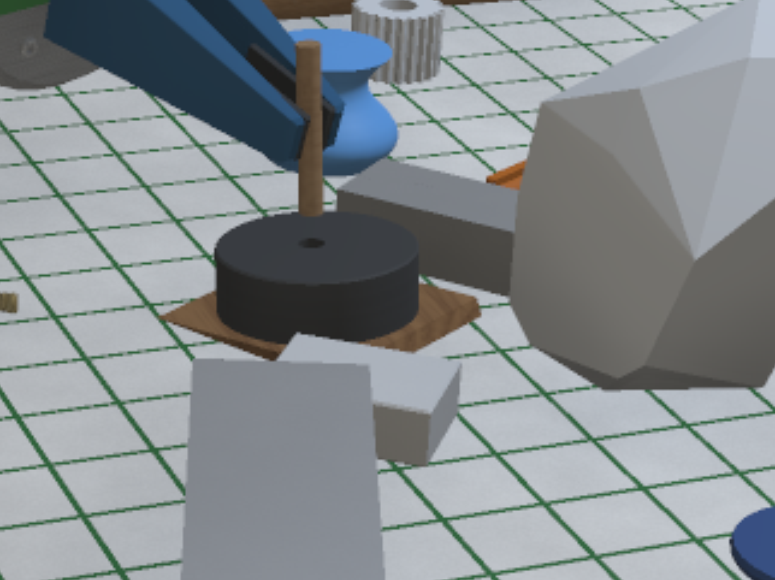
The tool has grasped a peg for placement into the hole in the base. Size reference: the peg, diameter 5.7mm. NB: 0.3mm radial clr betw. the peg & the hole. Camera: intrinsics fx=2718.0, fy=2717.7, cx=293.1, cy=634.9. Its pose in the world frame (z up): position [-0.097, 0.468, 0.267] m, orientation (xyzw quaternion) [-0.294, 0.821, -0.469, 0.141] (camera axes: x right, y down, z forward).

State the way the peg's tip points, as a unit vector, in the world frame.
[-0.09, 0.00, -1.00]

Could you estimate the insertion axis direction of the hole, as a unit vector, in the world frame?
[-0.08, 0.00, -1.00]

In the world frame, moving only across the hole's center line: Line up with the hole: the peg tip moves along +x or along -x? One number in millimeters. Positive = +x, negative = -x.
0.1

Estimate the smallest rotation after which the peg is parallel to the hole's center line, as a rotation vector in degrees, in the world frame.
[0, 0, 0]

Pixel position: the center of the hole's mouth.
(311, 243)

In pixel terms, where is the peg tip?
(311, 212)

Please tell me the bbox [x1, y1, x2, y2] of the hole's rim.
[297, 238, 324, 248]

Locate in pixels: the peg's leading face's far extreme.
(311, 208)

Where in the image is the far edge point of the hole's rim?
(311, 238)

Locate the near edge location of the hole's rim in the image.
(311, 248)

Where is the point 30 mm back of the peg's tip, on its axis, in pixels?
(308, 85)

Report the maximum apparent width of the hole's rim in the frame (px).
27 px

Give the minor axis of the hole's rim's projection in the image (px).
10 px

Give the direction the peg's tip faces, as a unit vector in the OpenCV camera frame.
[0.02, 0.88, 0.47]

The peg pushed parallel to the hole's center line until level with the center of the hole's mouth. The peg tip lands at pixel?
(311, 243)
